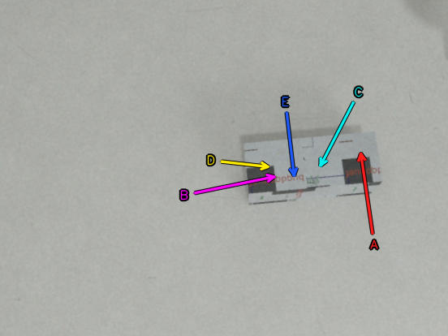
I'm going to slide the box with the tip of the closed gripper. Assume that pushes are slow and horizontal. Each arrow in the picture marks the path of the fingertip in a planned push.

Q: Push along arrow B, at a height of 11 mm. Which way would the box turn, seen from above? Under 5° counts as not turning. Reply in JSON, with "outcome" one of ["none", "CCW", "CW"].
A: {"outcome": "none"}

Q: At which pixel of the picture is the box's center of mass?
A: [309, 169]

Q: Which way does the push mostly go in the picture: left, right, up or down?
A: right

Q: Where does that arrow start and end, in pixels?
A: From [195, 192] to [273, 176]
